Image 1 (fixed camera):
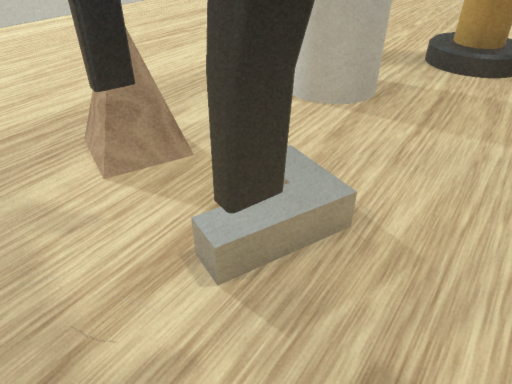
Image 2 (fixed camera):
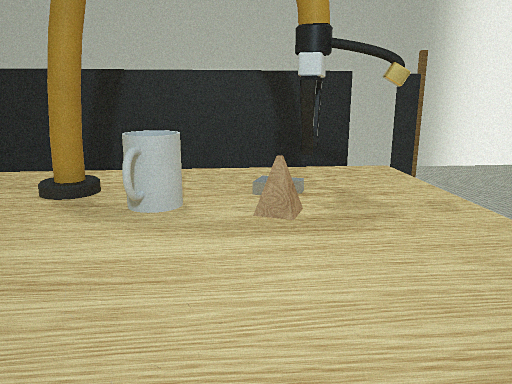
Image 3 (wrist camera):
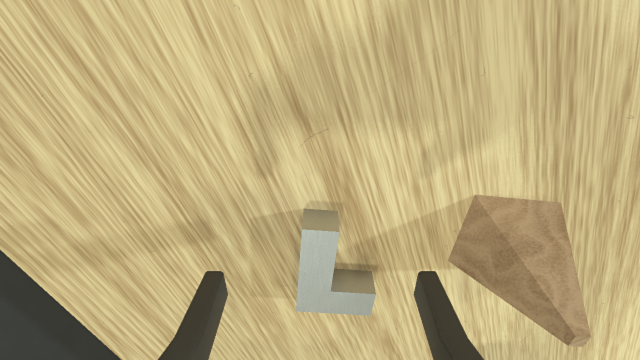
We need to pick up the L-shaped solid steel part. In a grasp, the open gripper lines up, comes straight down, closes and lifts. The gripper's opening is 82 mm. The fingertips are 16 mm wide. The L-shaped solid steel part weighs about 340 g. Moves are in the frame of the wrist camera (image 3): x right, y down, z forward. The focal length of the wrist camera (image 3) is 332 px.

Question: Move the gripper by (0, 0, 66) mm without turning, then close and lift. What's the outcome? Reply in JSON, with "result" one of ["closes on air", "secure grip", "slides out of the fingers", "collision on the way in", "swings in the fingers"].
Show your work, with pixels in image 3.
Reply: Open fingertips: (255, 250) and (384, 250)
Their height above the table: 11 mm
Way in: clear.
The fingers overlap it by 10 mm from their tips.
Width at the pads: 22 mm
Once gripped, the pads press on it about 5° from head-on.
Weight: about 340 g
Center of mass: (326, 272), 20 mm horizontally from the middle of where it's gripped
The pads can hold that.
Answer: {"result": "secure grip"}
